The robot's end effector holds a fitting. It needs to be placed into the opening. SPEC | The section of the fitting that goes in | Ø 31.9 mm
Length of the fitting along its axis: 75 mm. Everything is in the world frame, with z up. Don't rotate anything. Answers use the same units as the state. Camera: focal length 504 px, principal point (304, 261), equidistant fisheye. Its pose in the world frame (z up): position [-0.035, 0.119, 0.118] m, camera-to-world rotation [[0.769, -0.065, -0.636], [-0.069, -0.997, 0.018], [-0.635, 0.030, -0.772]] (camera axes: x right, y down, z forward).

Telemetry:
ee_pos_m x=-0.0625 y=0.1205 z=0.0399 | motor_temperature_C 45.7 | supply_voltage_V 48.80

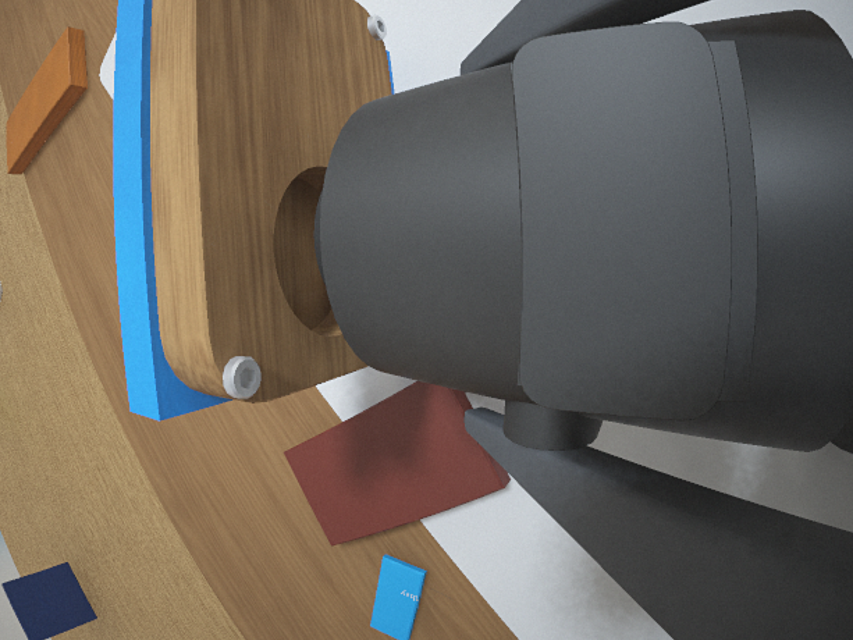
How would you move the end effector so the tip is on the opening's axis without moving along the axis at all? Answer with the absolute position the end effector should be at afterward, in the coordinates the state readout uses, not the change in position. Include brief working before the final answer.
Now at x=-0.0625 y=0.1205 z=0.0399
Move by x=0.0000 y=-0.0021 z=0.0000
x: -0.0625 + 0.0000 = -0.0625
y: 0.1205 - 0.0021 = 0.1184
z: 0.0399 + 0.0000 = 0.0399
Answer: x=-0.0625 y=0.1184 z=0.0399

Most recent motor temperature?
45.7 C
